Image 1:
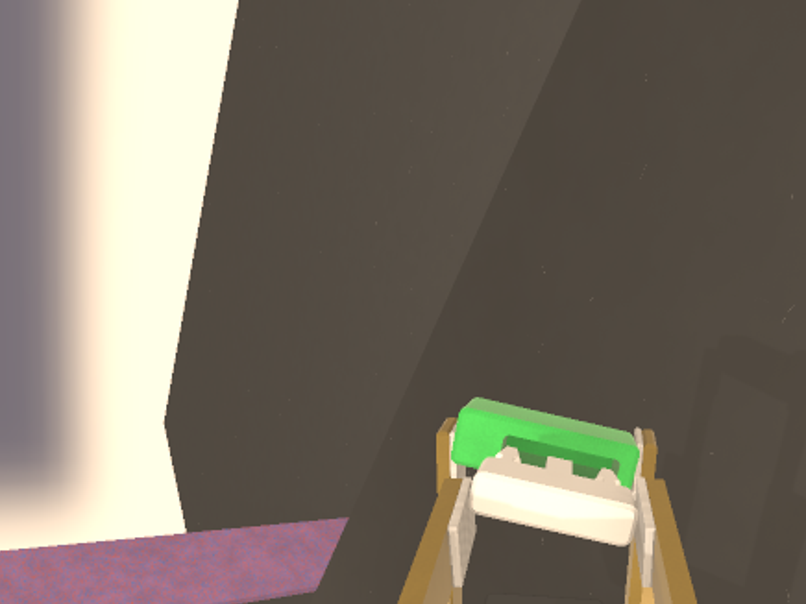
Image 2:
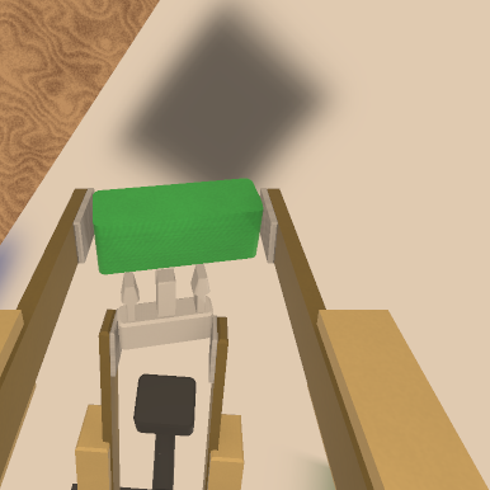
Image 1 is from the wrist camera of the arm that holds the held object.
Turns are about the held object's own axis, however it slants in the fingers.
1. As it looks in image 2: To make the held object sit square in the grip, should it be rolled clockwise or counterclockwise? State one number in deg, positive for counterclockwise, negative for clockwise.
-13.1
